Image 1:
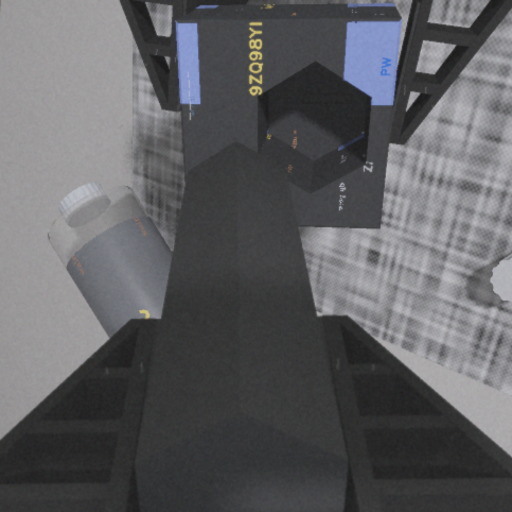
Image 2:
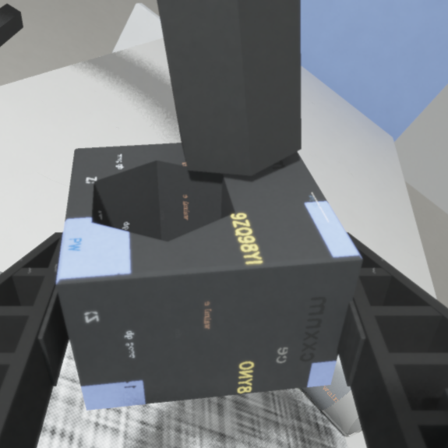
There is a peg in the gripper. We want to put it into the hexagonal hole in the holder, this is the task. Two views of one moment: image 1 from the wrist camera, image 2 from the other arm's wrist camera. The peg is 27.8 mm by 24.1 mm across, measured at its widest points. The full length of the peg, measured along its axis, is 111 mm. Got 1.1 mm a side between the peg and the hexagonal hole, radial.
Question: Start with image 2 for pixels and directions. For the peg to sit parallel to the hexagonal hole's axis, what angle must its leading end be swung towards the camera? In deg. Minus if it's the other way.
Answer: 1
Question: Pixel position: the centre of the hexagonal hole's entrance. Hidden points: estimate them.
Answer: (161, 196)
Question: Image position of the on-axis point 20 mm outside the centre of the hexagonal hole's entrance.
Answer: (155, 92)
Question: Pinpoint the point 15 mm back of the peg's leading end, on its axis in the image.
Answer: (231, 75)
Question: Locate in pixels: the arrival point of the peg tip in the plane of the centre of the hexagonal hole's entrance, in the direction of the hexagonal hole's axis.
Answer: (238, 154)
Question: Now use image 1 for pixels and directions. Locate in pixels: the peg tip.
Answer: (237, 197)
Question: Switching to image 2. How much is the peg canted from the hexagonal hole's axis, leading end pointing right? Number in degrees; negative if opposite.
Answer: 8
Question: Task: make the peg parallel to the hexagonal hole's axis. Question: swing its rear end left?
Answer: No
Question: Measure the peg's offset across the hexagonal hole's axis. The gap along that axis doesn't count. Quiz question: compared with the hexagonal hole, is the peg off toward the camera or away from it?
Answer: Away from it
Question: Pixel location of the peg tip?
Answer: (238, 145)
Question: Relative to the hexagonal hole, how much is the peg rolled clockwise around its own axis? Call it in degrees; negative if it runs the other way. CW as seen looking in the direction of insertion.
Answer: 0
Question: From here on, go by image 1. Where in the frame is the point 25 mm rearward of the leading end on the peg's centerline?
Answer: (237, 235)
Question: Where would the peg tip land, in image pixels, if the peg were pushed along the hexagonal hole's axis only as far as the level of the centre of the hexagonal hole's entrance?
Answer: (238, 195)
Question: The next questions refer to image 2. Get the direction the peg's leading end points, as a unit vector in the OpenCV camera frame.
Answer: [0.13, 0.75, 0.65]
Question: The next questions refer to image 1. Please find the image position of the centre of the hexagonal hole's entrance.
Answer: (312, 130)
